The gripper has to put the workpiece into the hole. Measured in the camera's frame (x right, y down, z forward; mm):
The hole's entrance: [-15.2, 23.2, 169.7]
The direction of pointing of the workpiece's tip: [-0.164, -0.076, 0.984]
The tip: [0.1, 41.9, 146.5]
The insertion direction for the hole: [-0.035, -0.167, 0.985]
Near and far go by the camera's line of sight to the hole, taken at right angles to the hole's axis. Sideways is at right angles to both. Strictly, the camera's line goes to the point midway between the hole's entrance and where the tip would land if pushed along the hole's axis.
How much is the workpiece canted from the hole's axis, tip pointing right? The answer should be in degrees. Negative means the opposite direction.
-7
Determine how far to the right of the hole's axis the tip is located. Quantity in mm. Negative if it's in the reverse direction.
15
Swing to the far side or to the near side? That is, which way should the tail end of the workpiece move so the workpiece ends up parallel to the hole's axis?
Far side
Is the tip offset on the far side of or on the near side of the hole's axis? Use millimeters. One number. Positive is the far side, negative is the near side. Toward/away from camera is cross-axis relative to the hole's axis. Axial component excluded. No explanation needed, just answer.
14
